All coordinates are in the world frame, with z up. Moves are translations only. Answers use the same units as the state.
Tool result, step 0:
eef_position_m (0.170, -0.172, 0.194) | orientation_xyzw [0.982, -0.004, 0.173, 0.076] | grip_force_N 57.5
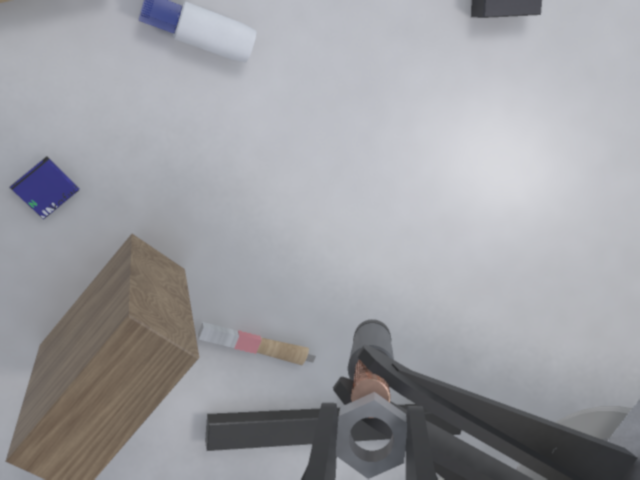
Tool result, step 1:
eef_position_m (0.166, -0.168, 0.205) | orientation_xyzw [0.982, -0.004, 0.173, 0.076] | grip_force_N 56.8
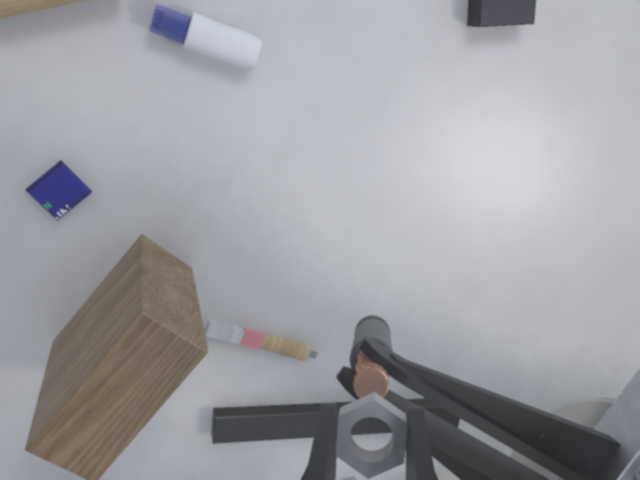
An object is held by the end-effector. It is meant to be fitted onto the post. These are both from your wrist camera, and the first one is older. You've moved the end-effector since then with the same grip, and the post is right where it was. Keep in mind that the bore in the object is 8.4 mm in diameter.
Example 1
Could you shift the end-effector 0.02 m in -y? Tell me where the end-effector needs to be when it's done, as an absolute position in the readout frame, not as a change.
(0.166, -0.188, 0.205)
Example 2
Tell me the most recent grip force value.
56.8 N
